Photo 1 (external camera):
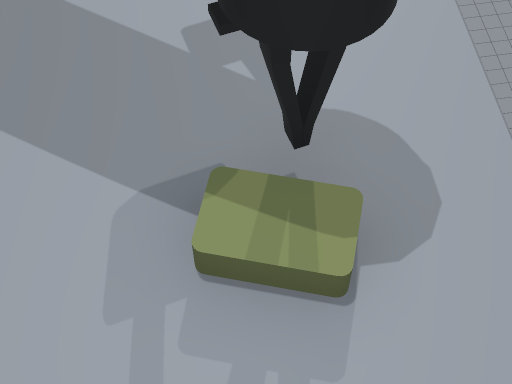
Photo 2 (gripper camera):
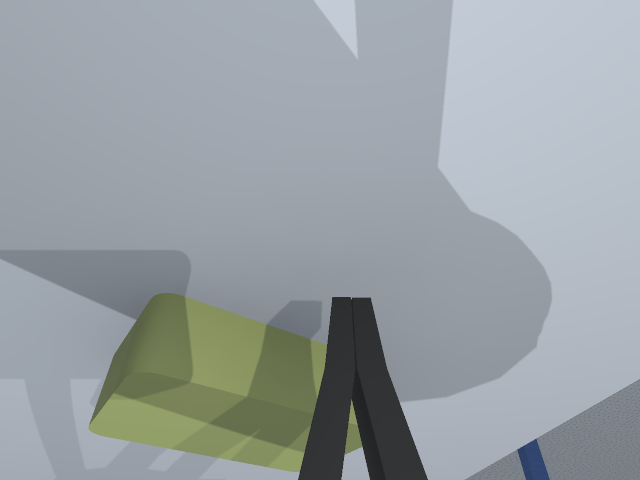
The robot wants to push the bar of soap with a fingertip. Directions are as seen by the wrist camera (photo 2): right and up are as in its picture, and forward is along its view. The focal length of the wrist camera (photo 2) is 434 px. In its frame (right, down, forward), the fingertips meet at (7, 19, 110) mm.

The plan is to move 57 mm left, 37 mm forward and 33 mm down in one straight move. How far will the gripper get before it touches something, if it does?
About 27 mm

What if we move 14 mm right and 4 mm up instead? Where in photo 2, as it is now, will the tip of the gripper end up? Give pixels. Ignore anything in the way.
(403, 297)
